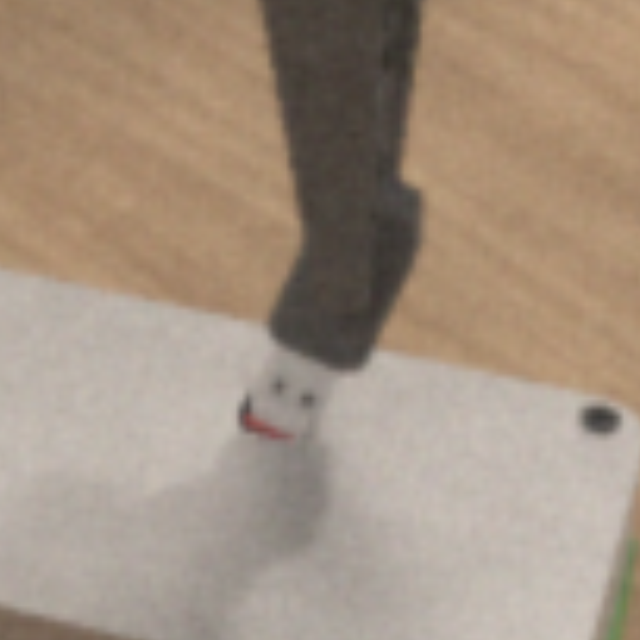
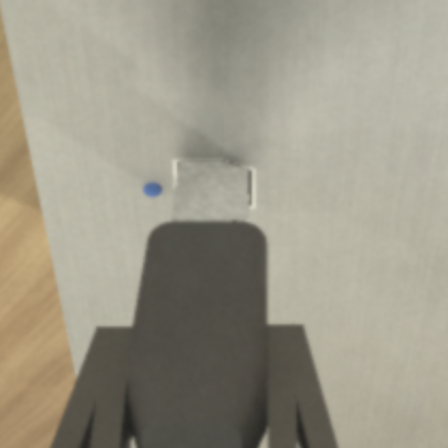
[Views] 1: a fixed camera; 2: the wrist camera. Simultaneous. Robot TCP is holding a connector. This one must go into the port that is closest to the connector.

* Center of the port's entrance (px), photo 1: (273, 418)
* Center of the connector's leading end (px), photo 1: (282, 412)
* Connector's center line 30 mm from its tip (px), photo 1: (375, 216)
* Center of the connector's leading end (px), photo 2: (214, 191)
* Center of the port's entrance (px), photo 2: (215, 188)
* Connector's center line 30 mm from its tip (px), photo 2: (195, 422)
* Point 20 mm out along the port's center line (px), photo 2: (207, 361)
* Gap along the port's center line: 1 mm
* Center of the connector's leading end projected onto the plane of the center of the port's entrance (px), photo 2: (215, 182)
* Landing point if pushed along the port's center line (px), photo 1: (281, 420)
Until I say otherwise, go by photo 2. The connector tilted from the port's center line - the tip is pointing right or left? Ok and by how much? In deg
Right, 1 deg
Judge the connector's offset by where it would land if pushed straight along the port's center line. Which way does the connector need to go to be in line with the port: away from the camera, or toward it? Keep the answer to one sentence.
It needs to go away from the camera.
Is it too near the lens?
Yes
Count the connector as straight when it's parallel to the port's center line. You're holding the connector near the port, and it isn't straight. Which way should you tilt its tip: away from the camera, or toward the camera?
toward
